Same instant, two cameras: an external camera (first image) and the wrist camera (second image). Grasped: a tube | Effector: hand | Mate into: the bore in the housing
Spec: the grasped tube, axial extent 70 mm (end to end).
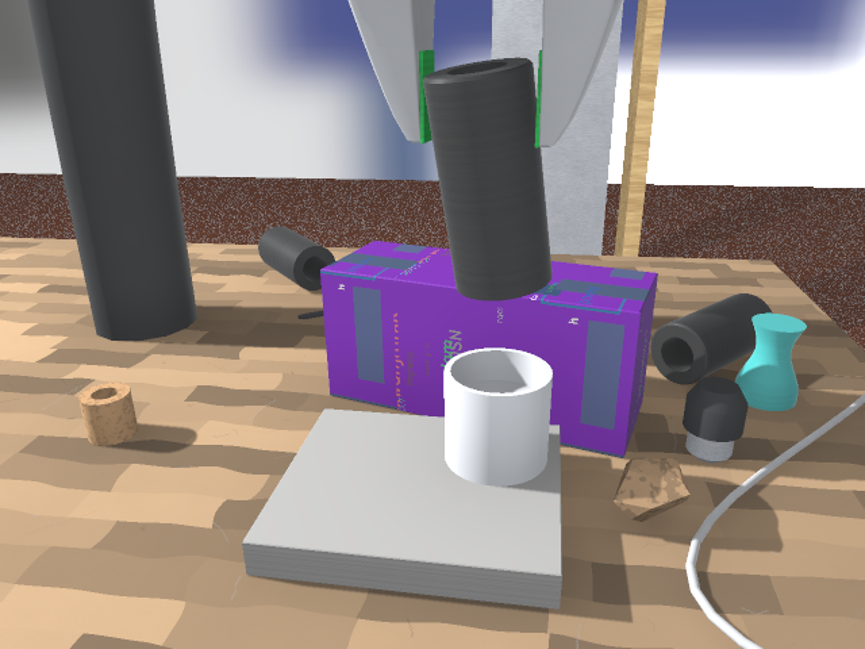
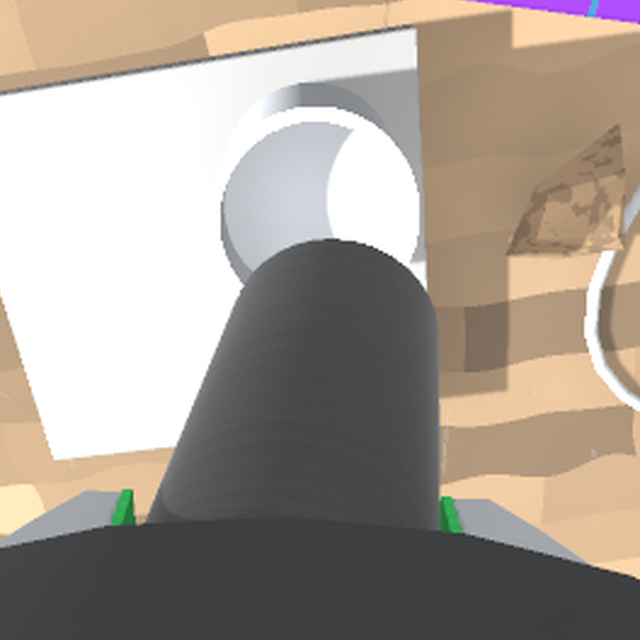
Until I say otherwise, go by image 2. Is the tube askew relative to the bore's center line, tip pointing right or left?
right
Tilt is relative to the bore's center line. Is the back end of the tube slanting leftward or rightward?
It slants leftward.
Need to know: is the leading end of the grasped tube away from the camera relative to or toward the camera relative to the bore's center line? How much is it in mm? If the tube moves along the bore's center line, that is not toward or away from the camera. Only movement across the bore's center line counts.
away, 9 mm
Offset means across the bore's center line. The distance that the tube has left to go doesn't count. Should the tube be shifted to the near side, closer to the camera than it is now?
Yes
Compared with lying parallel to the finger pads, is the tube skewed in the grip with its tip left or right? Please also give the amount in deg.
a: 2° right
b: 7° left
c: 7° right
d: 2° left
c
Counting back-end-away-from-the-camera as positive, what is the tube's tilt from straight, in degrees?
6 degrees
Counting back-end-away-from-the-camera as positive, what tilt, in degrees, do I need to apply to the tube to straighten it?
-6 degrees
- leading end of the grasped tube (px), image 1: (503, 279)
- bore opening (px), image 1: (498, 370)
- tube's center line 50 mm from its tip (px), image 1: (485, 134)
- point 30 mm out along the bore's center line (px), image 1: (500, 296)
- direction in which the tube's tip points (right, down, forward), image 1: [0.16, 0.88, 0.45]
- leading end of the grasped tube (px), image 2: (332, 341)
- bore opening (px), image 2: (312, 224)
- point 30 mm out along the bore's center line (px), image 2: (315, 271)
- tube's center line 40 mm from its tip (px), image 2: (302, 494)
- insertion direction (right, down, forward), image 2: [0.03, -0.55, 0.83]
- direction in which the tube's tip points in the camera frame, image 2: [0.15, -0.64, 0.76]
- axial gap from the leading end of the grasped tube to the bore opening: 40 mm
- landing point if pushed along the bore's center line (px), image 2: (325, 268)
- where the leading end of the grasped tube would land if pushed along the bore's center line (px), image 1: (500, 381)
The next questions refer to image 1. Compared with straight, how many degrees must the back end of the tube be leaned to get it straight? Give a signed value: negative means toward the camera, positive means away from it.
+5°
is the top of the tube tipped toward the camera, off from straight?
yes
